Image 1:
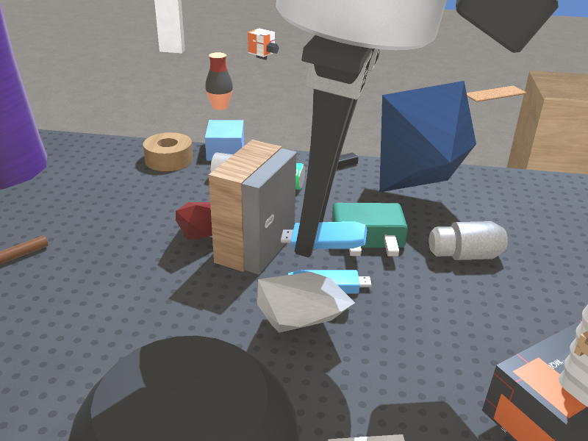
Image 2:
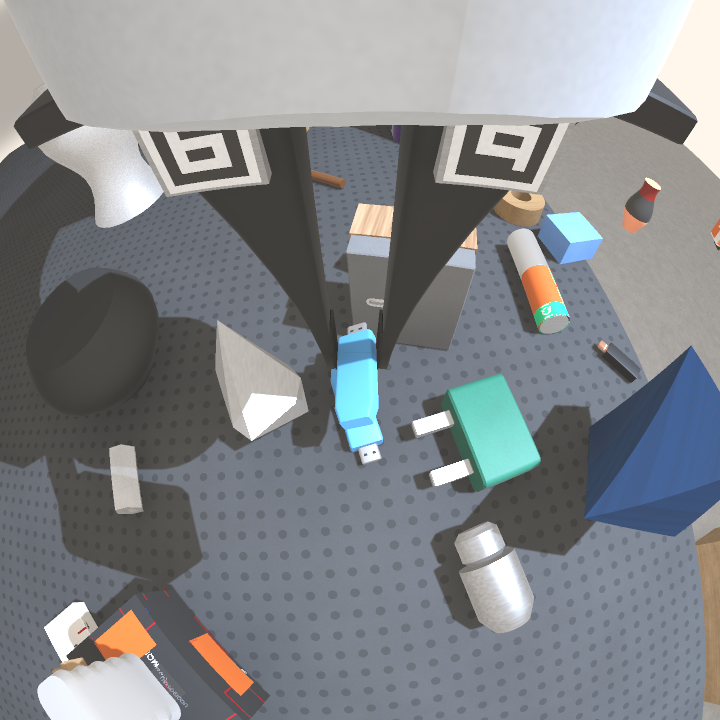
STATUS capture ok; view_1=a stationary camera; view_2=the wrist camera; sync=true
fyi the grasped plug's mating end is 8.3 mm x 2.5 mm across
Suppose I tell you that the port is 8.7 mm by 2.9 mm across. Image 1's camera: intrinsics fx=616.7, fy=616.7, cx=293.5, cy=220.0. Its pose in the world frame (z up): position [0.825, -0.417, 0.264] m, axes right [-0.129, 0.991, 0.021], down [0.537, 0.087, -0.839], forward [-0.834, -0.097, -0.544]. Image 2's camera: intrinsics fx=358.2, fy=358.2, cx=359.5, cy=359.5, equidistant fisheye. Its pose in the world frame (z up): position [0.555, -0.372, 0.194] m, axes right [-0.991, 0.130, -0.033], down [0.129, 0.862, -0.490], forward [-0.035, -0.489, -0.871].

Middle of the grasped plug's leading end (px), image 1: (282, 236)
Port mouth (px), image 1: (269, 221)
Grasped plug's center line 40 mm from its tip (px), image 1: (354, 234)
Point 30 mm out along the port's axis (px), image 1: (318, 234)
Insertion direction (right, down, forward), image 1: [-0.90, -0.25, 0.35]
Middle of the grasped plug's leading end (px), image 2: (357, 326)
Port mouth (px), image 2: (379, 303)
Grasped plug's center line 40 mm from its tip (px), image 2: (356, 408)
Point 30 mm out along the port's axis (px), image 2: (367, 365)
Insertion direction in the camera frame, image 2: [0.18, -0.86, 0.48]
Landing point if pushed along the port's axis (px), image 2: (362, 304)
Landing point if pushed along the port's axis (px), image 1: (263, 231)
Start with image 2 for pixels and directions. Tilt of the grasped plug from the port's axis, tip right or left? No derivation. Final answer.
Left
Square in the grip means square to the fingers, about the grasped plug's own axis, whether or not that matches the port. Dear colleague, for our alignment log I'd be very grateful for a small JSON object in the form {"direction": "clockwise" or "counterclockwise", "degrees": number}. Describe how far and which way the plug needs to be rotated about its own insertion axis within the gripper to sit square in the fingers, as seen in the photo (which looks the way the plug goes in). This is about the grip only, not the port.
{"direction": "clockwise", "degrees": 22}
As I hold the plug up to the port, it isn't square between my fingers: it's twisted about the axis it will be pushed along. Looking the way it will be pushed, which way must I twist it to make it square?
Clockwise
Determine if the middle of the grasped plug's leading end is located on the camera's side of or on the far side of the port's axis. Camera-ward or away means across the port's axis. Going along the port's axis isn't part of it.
Far side
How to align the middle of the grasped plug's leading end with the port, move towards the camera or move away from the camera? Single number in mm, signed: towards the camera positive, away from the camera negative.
3
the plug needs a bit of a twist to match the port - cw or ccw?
cw
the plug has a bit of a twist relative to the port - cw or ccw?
ccw
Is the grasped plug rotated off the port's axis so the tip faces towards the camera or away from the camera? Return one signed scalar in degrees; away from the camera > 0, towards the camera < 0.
14
